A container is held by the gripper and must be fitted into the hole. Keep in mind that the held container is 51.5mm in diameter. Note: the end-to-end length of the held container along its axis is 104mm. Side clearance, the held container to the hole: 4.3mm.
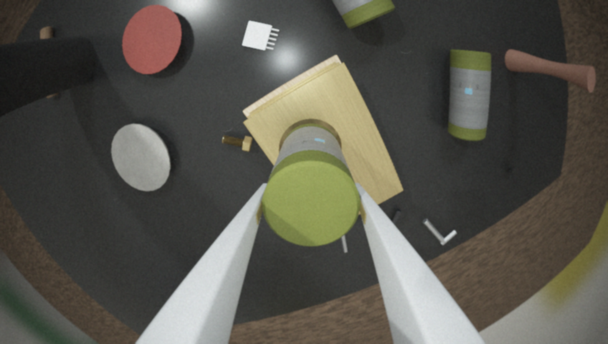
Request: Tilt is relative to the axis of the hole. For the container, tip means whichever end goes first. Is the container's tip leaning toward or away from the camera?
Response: It's leaning away from the camera.

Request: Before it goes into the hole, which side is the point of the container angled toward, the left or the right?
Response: It's angled toward the right.

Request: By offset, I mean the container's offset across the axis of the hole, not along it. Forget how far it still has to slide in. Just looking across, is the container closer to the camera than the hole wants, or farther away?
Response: closer

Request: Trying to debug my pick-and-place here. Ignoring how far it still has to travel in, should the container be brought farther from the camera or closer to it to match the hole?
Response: Farther

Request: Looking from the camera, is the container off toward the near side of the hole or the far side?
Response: Near side
